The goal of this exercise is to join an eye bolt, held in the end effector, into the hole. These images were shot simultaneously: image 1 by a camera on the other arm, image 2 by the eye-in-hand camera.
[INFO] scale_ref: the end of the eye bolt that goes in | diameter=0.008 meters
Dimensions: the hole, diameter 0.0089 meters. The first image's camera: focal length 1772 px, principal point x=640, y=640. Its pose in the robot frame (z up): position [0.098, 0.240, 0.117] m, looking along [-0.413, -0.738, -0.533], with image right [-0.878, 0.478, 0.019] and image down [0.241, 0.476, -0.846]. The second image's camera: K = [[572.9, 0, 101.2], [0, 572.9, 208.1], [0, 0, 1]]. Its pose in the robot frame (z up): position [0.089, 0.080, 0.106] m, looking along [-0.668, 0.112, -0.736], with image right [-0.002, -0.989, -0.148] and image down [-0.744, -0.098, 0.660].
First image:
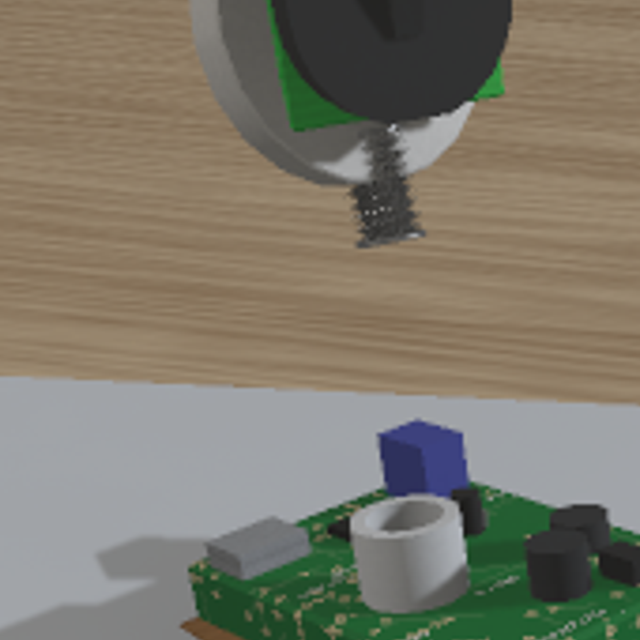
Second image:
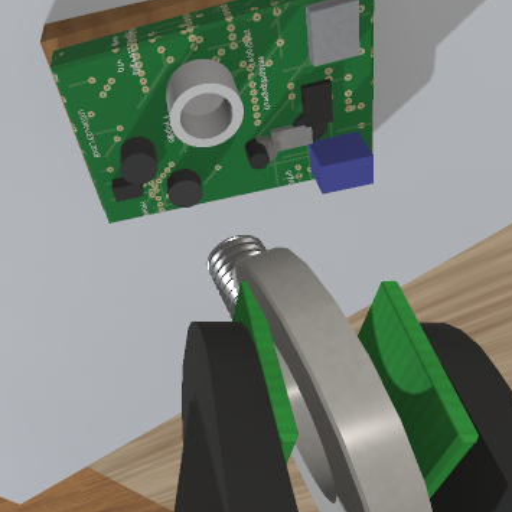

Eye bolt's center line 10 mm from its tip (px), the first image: x=370, y=145
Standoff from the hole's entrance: 0.0303 m
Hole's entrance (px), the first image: x=404, y=516
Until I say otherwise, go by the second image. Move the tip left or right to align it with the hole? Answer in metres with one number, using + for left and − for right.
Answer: -0.0010
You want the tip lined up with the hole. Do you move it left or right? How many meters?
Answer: 0.0010 m right
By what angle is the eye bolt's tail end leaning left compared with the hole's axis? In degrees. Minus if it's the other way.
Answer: -11
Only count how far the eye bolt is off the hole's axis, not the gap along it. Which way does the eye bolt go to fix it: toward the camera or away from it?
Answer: Toward the camera, 3.1 mm.
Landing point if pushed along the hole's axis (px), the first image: x=431, y=508
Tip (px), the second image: x=234, y=255
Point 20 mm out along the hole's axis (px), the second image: x=225, y=188
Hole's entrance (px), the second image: x=206, y=116
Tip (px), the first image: x=391, y=242
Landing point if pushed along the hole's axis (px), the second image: x=204, y=133
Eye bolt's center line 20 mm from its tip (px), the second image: x=304, y=385
